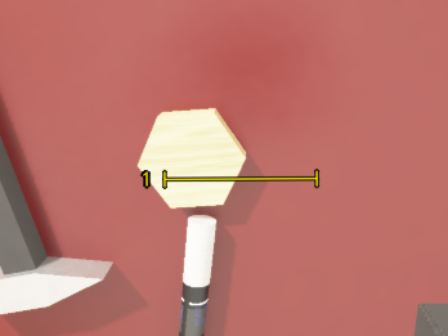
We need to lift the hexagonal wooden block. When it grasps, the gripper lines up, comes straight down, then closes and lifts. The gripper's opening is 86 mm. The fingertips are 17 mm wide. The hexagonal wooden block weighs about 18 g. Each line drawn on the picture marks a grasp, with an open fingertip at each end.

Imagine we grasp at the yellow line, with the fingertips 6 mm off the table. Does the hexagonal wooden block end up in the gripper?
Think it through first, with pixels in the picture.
Open fingertips: [164, 179] and [316, 178]
Way in: a finger hits the hexagonal wooden block at [163, 197].
Answer: No.
